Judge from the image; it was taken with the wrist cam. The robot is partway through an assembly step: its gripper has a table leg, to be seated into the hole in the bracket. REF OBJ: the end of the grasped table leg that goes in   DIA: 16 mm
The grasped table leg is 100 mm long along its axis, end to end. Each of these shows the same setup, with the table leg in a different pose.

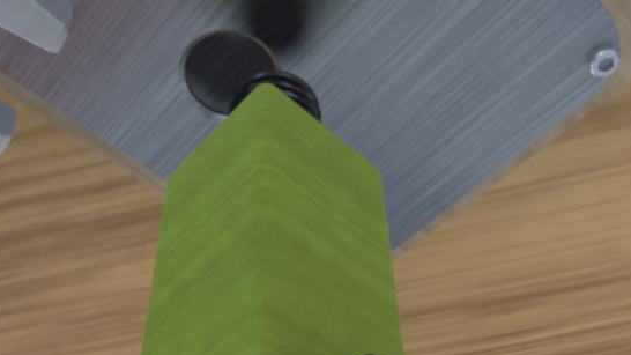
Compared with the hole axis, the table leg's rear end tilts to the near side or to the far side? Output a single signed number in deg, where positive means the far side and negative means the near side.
0
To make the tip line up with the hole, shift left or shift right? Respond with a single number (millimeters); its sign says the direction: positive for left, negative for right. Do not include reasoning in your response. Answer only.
8.2
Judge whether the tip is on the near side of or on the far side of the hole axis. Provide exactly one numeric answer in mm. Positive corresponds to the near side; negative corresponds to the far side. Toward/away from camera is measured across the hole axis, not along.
3.6
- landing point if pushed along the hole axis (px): (275, 65)
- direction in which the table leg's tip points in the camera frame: [-0.07, -0.74, 0.67]

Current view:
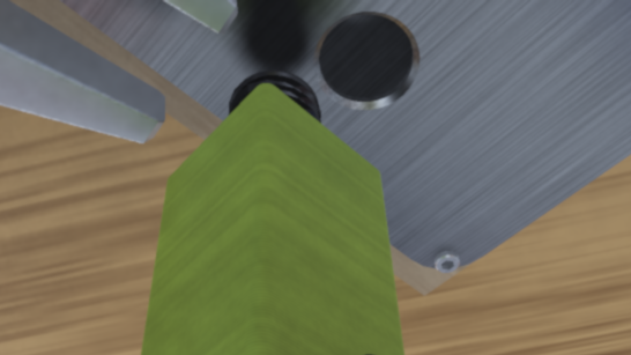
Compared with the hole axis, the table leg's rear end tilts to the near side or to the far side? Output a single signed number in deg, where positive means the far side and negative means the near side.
-1
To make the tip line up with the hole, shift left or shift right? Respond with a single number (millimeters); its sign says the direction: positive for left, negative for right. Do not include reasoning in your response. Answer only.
-16.7
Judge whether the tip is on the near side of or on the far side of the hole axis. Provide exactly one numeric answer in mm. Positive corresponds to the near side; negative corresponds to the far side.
-1.5
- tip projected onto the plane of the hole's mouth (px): (275, 75)
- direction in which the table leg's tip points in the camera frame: [-0.07, -0.74, 0.67]

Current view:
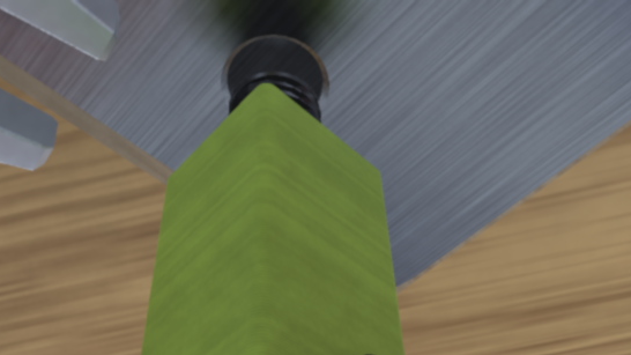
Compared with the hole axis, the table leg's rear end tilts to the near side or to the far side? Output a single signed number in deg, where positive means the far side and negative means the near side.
0
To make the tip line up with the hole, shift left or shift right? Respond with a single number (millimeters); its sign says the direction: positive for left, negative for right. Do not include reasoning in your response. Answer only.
0.0
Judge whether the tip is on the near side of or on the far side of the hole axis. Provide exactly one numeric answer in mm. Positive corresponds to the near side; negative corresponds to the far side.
0.0
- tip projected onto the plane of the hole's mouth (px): (275, 86)
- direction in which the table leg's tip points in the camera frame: [-0.07, -0.74, 0.67]

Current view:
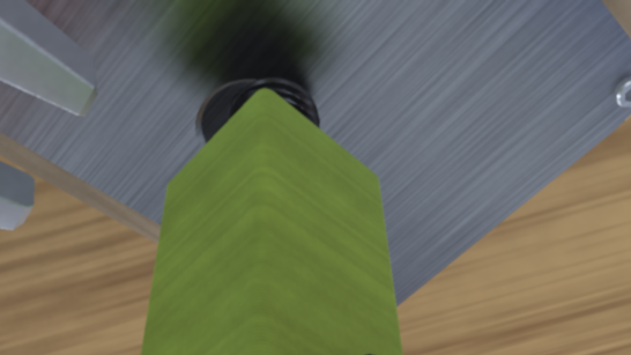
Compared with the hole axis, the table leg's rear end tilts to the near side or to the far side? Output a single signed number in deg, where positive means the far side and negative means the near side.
1
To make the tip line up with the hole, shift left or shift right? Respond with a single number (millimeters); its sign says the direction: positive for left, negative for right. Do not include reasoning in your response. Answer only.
4.4
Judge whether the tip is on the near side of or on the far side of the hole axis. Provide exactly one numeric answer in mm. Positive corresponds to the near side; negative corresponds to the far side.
3.2
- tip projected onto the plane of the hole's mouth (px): (273, 110)
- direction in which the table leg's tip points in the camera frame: [-0.07, -0.73, 0.68]

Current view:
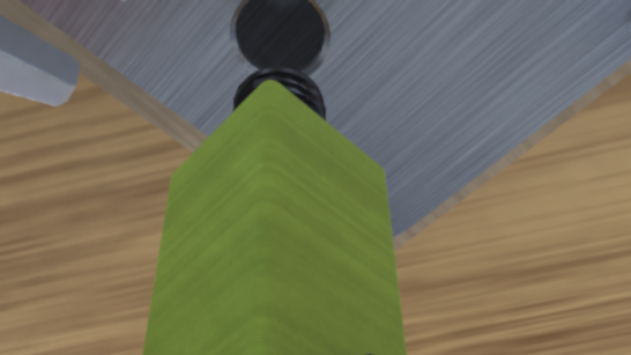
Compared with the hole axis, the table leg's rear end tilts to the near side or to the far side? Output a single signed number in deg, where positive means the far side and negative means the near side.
0
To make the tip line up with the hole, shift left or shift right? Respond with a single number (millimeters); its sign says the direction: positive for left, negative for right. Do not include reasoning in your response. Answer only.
0.0
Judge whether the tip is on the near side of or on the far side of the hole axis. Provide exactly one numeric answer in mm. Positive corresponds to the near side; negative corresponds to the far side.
-0.2
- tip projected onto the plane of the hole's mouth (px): (280, 38)
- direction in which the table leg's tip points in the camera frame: [-0.05, -0.75, 0.66]

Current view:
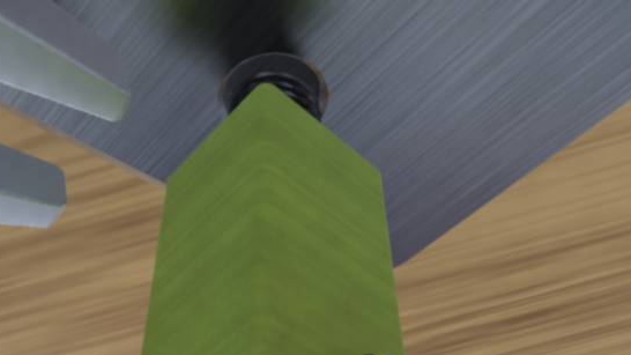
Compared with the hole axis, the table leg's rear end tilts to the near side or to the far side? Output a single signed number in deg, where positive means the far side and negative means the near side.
-9
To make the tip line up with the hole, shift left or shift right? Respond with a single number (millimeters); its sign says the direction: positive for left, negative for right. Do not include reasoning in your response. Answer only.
0.0
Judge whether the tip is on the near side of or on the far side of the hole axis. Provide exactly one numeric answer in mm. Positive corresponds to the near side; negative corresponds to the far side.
0.0
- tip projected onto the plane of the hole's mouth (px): (273, 100)
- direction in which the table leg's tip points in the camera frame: [-0.07, -0.74, 0.67]

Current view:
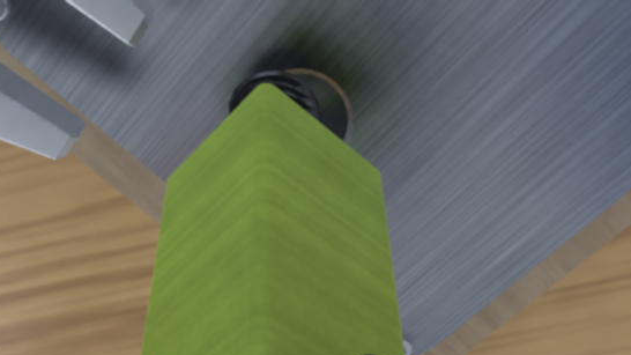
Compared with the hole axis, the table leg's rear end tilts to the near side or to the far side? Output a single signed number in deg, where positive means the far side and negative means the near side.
14
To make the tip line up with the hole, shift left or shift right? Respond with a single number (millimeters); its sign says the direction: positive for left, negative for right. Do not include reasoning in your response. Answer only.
-5.1
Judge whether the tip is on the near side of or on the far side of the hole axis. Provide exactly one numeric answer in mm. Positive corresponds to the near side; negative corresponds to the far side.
3.5
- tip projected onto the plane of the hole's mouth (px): (279, 96)
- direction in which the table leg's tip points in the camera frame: [-0.07, -0.74, 0.67]

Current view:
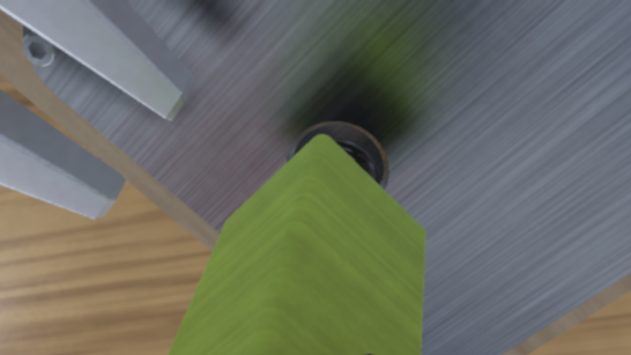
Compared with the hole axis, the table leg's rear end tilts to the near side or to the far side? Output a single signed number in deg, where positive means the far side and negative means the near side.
0
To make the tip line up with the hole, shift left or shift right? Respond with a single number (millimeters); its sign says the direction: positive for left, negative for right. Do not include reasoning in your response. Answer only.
0.3
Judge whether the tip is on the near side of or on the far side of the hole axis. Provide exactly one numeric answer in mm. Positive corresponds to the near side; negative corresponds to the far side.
0.2
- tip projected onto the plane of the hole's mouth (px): (338, 170)
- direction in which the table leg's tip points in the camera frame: [0.09, -0.61, 0.79]
